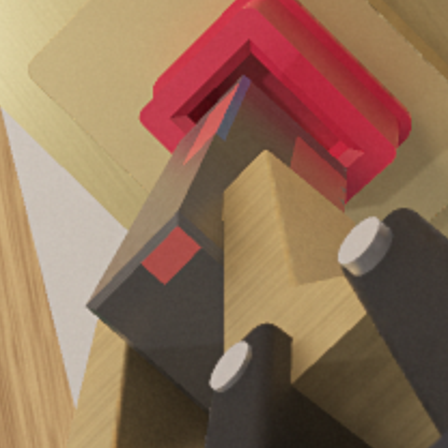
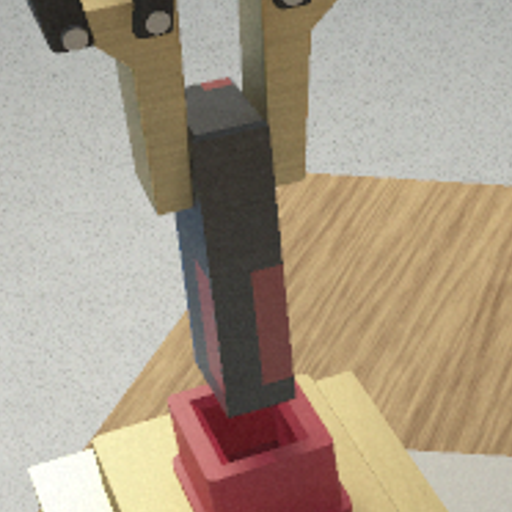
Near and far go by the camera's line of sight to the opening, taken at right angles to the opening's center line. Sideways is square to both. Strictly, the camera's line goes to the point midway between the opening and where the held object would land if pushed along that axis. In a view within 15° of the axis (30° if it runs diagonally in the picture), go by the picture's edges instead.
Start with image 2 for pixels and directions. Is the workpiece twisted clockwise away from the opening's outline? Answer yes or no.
No
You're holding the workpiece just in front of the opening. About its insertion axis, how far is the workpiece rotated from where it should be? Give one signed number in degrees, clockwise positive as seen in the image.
-2°
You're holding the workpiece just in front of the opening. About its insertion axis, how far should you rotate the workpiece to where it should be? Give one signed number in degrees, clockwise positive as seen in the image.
+2°
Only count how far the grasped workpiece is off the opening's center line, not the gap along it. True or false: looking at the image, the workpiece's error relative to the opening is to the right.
True
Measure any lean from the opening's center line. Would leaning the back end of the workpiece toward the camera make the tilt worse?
Yes
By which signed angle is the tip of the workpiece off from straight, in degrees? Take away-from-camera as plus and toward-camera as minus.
+2°
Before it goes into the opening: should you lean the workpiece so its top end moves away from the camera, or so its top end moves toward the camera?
away
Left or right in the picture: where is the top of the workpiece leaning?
Right
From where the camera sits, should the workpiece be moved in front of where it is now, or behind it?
behind
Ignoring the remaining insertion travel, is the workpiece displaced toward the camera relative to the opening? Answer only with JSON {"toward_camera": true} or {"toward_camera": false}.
{"toward_camera": true}
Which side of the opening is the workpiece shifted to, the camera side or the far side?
The camera side, 0.9 mm.
